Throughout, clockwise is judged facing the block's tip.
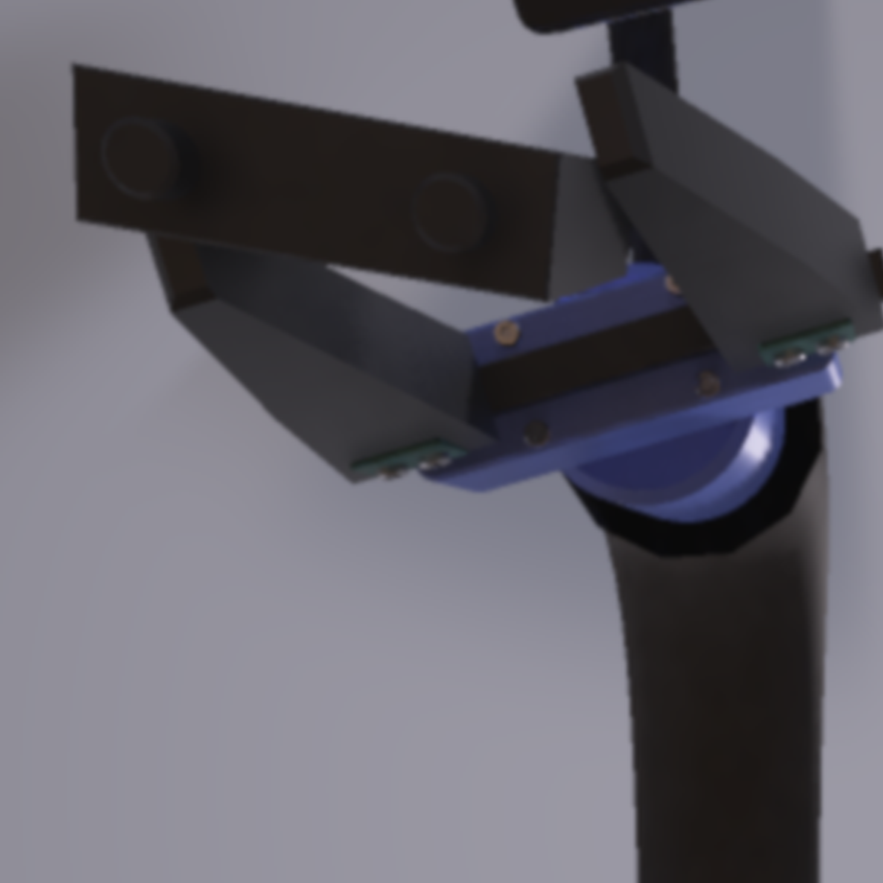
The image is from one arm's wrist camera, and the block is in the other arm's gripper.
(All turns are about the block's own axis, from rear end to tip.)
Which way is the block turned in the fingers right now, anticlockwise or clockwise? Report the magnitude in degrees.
25° clockwise
